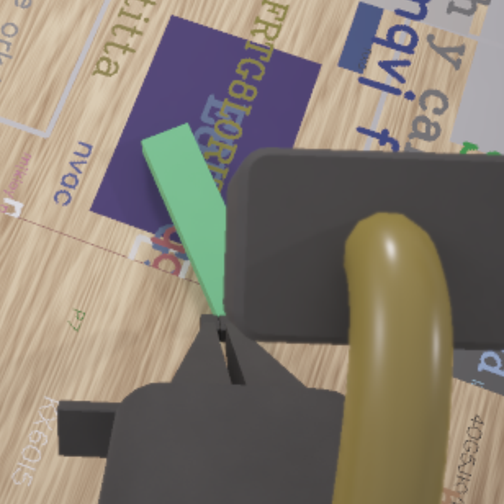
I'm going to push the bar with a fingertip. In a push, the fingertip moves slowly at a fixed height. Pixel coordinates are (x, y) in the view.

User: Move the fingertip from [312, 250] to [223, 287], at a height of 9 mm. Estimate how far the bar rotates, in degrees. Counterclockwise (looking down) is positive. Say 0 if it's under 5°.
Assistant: -24
